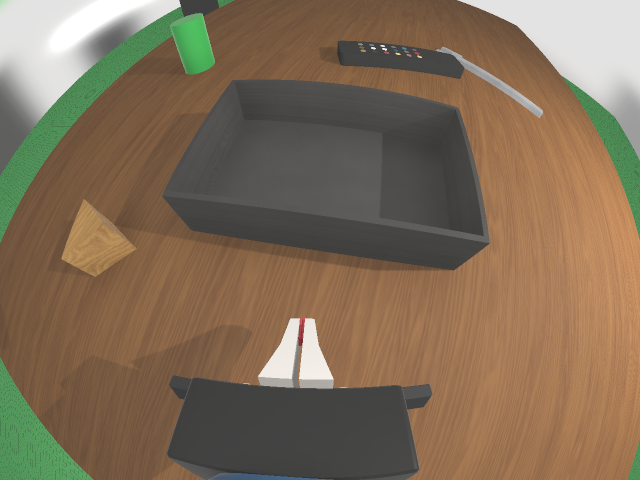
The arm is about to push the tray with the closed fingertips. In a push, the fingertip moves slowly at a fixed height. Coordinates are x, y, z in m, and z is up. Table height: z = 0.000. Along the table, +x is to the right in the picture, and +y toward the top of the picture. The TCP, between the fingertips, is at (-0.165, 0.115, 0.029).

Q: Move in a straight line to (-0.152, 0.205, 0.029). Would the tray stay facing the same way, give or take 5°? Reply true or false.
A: true

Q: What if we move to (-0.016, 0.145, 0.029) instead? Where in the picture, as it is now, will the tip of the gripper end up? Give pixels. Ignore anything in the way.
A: (520, 262)

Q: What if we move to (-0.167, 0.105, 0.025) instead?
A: (299, 340)
